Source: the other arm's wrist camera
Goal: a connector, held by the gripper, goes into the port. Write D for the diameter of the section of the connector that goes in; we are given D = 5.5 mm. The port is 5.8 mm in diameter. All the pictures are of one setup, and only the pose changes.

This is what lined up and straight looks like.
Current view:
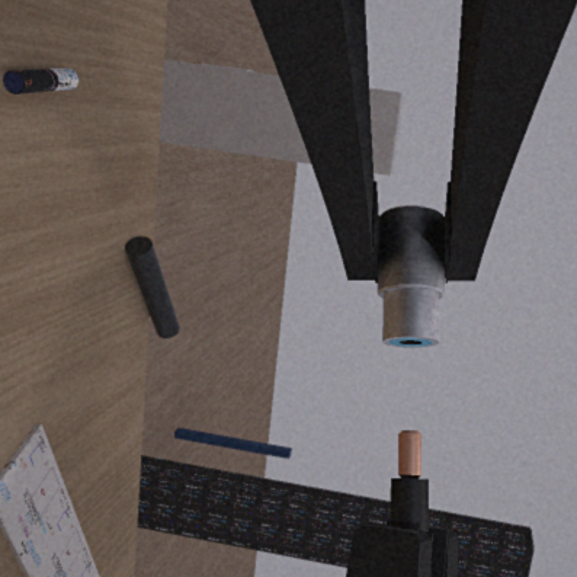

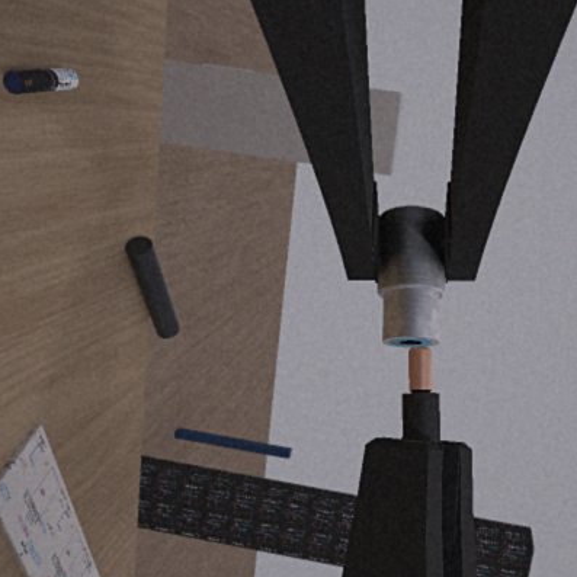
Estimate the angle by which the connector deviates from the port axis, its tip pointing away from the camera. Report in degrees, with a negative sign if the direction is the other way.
-3
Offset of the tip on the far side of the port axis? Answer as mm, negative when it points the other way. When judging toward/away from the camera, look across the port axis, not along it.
-5
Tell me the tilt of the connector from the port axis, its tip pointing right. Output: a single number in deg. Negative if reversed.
-1

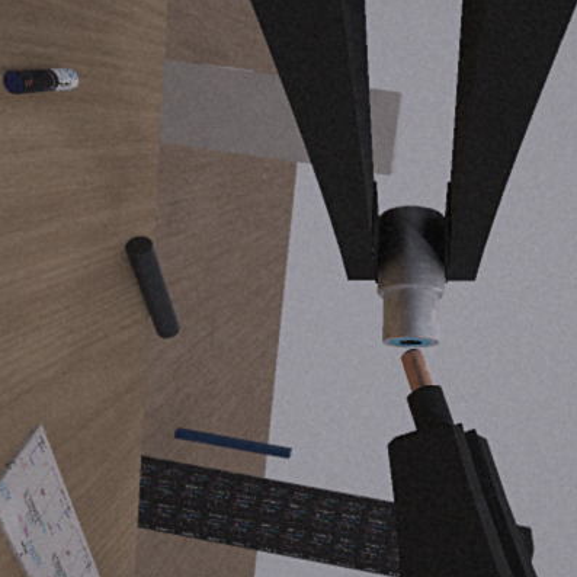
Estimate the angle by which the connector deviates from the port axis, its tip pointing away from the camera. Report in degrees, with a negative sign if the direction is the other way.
12
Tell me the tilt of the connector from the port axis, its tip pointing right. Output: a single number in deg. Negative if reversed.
-18

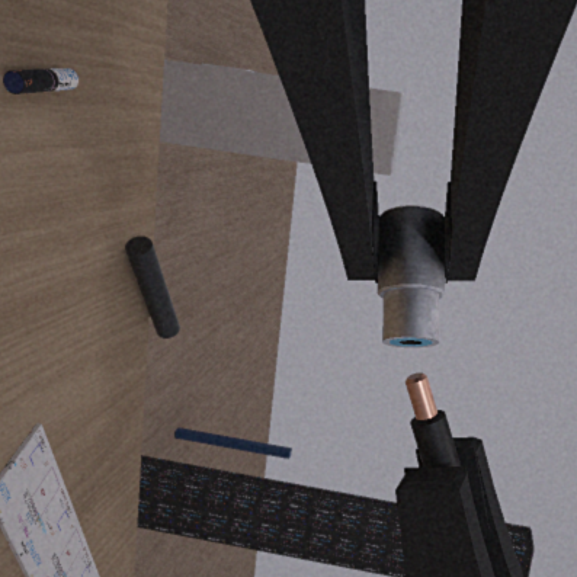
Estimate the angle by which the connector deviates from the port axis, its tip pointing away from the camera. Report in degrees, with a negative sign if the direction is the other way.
-27
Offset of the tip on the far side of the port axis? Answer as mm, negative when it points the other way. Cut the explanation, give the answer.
-4
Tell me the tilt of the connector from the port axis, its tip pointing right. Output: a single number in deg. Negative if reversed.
-17

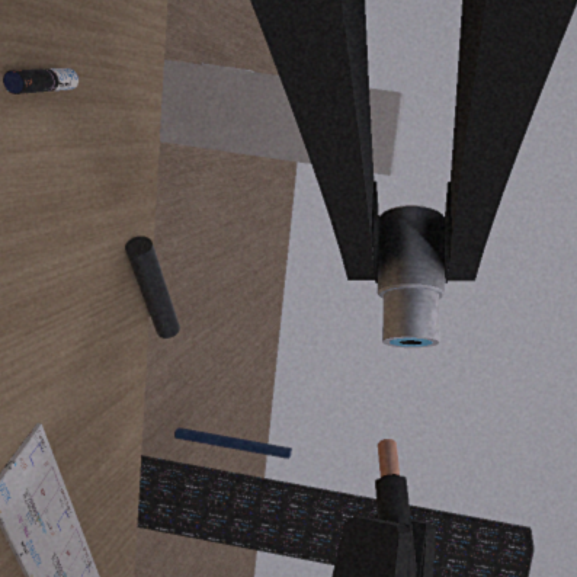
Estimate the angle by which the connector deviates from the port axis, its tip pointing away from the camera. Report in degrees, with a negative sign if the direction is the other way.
12
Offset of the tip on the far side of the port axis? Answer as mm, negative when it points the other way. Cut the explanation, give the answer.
33
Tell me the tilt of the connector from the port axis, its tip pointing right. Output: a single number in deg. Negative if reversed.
-7

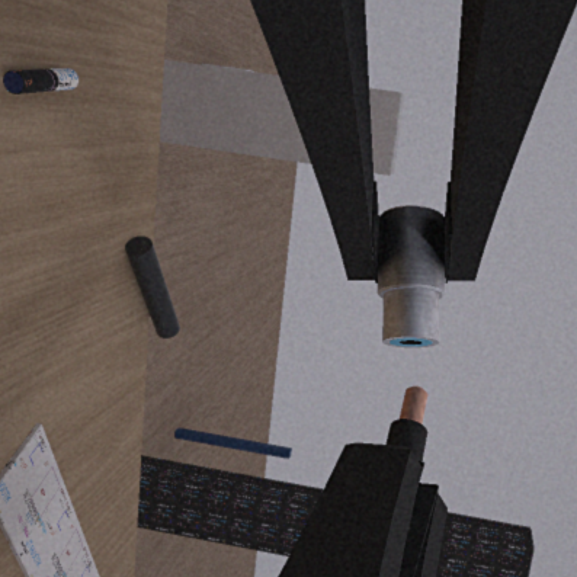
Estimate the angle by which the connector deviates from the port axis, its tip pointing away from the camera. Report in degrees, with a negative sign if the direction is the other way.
27
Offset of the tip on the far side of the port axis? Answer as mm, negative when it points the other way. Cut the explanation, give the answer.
-1
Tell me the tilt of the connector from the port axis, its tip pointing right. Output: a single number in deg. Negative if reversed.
10

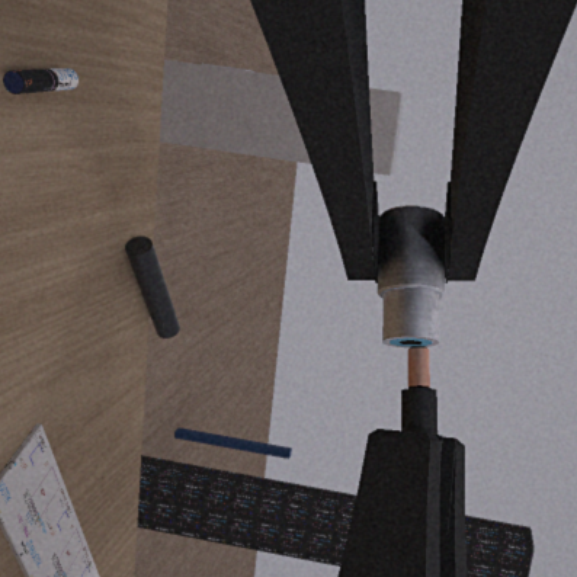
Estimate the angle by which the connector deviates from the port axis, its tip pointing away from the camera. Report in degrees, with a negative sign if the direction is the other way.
1
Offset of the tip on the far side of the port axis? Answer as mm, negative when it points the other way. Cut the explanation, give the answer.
5
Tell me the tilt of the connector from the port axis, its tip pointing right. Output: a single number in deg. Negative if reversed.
-1

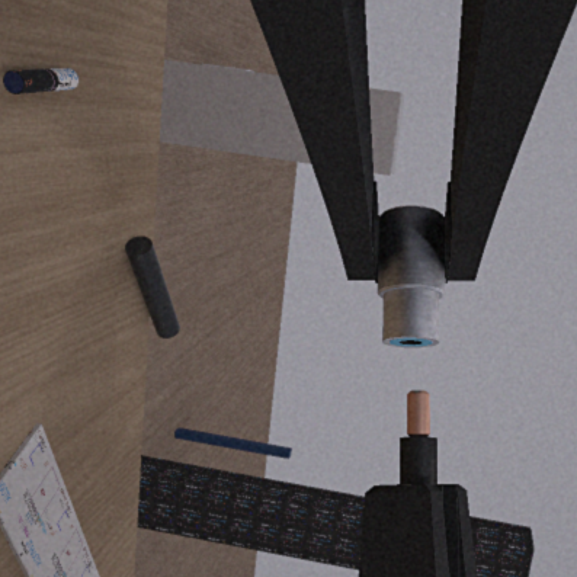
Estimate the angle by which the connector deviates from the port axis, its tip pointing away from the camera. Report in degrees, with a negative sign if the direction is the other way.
-1
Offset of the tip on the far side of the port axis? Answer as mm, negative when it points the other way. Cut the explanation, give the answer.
-1
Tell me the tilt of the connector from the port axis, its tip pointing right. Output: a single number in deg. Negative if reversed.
0
